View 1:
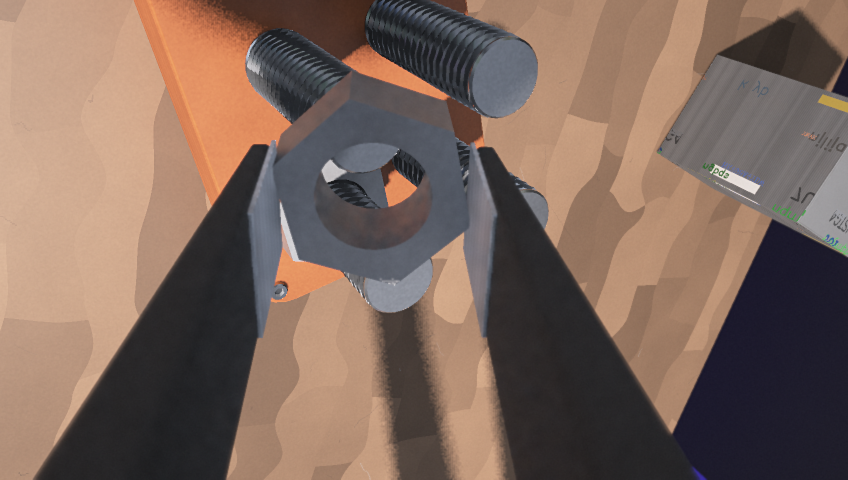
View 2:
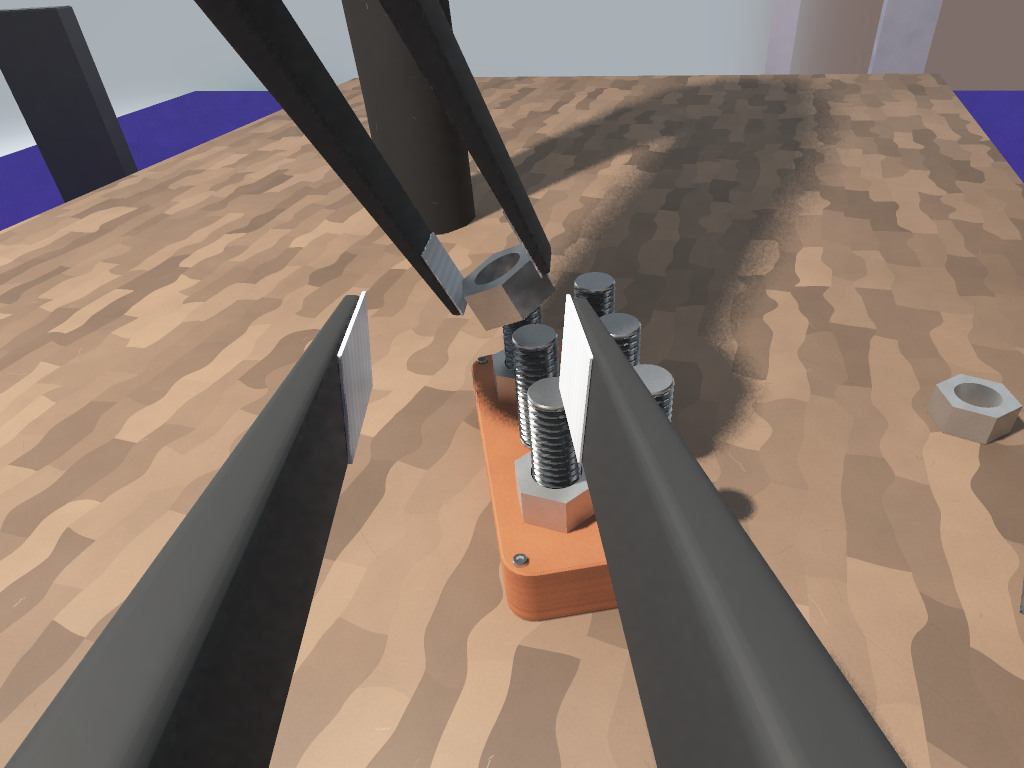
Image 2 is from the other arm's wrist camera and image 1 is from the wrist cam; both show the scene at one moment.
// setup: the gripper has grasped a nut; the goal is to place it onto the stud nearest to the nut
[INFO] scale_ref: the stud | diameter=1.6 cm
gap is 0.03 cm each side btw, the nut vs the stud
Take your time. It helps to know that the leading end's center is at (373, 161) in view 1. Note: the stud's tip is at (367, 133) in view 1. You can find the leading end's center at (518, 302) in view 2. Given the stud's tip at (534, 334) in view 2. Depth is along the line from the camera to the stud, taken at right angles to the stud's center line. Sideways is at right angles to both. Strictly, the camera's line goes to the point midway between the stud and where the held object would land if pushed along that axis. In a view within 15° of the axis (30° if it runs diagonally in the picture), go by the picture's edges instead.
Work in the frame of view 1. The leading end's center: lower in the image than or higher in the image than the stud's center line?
Lower

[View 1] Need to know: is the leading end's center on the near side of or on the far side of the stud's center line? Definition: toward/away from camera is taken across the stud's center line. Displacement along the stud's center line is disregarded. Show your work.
View 1: leading end at (373, 161), stud at (367, 133)
View 2: leading end at (518, 302), stud at (534, 334)
Let g be the gap along the axis, d the offset away from view 1's camera, and s the offset downward in view 1
s ≈ 2.9 mm
In view 1 it looks 3.4 mm out along the axis: 0.54 g + 0.84 d - 0.02 s = 3.4
In view 2 it looks 10.9 mm out along the axis: 0.85 g - 0.39 d - 0.35 s = 10.9
Solving: g = 12.3 mm, d = -3.8 mm
Answer: Near side

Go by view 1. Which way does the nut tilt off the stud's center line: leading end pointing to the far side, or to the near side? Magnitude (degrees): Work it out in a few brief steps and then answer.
Leading end at (373, 161)
10 mm back along its center line: (373, 187)
If it were straight, that would be at (403, 185)
The difference has a component of 17.8 px to the near side
At about 5.55 px/mm, that's 17.8 / 5.55 = 3.2 mm
Its tail end leans asin(3.2 / 10) = 19° that way, so its leading end points to the far side
Answer: 19° to the far side
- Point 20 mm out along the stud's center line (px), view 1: (423, 177)
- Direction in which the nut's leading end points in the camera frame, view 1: [-0.06, -0.48, 0.88]
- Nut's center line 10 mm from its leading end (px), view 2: (502, 277)
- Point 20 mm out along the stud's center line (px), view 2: (531, 281)
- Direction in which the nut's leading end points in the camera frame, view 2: [0.50, 0.73, 0.47]
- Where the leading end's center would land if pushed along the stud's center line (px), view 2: (520, 334)
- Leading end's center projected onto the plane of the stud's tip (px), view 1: (342, 134)
